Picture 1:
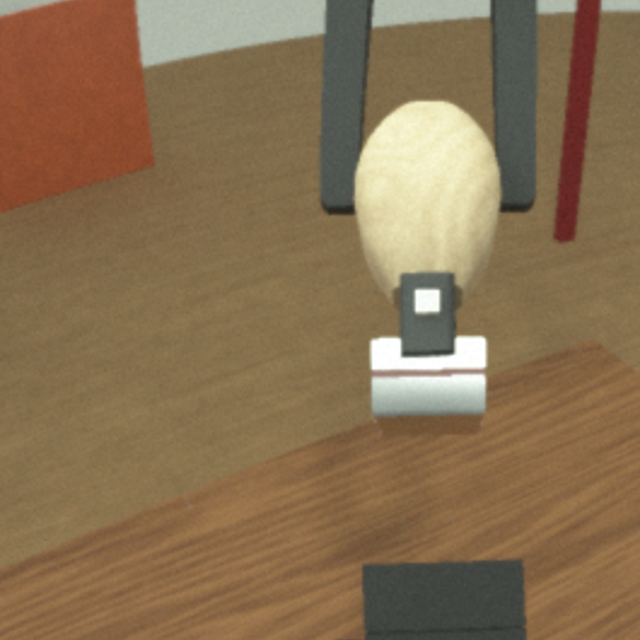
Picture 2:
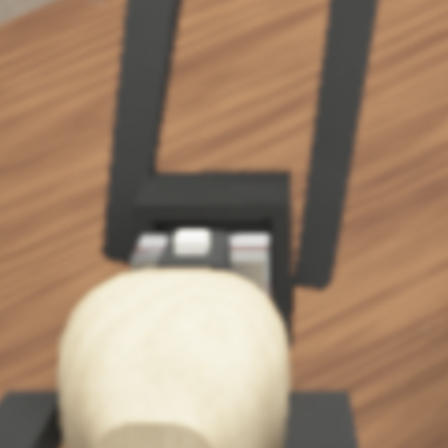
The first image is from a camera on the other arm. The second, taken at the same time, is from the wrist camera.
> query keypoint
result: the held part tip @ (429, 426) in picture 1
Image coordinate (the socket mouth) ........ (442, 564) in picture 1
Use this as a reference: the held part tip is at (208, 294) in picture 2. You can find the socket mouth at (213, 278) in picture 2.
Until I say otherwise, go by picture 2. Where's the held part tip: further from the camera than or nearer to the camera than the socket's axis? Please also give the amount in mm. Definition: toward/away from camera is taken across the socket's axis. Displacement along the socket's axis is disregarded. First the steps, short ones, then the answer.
Picture 2: leading end at (208, 294), socket at (213, 278)
Picture 1: leading end at (429, 426), socket at (442, 564)
Let g be the gap along the axis, d the offset away from picture 2's camera, and s the offset to the right in picture 2
s ≈ -0.1 mm
In picture 2 it looks 2.3 mm out along the axis: 0.33 g + 0.94 d = 2.3
In picture 1 it looks 23.2 mm out along the axis: 1.0 g - 0.03 d - 0.01 s = 23.2
Solving: g = 23.0 mm, d = -5.6 mm
So: 5.6 mm nearer

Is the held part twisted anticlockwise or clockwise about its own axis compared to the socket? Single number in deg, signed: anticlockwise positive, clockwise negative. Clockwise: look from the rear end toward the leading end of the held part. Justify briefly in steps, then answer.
Across its leading end, its midline runs from (149, 294) to (267, 293)
Matched to the socket, that would run from (149, 294) to (267, 293)
So it's rolled about 0°
So: 0
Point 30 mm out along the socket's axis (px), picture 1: (437, 393)
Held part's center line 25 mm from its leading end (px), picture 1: (427, 286)
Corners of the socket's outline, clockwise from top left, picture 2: (153, 224), (268, 223), (271, 331), (159, 332)
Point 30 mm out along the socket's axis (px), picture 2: (195, 346)
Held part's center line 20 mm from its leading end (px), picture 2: (194, 345)
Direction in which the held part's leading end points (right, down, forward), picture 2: [0.00, -0.19, 0.98]
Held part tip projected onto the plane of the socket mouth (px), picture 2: (220, 247)
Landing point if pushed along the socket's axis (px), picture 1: (433, 563)

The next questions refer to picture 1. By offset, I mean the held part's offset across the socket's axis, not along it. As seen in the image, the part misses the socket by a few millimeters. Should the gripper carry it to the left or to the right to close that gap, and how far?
To the right, 1.5 mm

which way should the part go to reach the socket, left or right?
right
